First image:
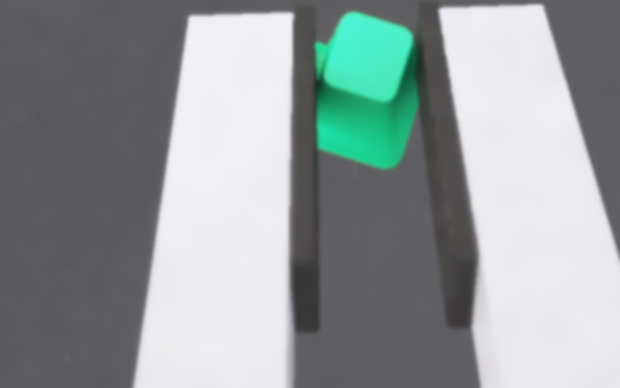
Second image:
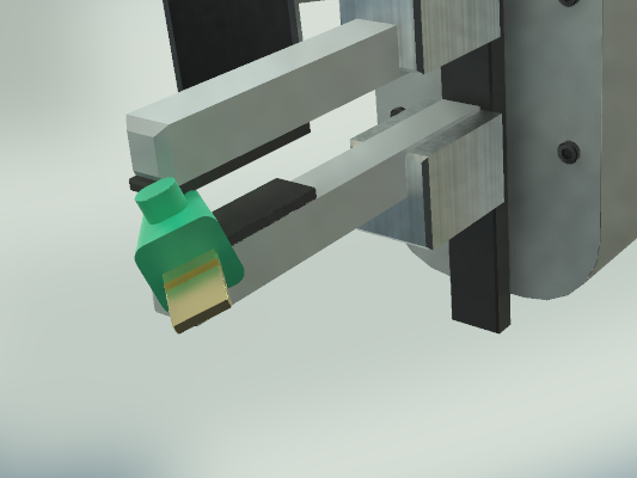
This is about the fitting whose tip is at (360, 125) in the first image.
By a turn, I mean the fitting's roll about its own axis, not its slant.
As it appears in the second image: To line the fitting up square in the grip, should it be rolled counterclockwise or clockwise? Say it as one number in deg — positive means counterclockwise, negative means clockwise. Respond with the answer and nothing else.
-19.7

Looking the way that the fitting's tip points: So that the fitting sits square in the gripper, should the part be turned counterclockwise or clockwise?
counterclockwise

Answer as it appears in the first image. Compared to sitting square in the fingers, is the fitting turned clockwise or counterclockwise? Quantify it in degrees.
19.7 deg clockwise

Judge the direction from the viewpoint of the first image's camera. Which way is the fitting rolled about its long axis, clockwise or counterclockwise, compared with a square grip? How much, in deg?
19.7 deg clockwise
